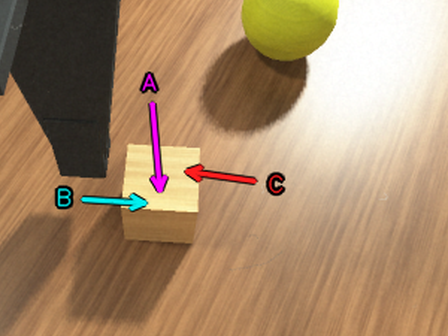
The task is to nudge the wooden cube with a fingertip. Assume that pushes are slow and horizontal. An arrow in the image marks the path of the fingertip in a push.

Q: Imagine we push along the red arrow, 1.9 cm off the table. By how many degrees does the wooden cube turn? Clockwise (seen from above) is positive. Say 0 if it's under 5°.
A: -9
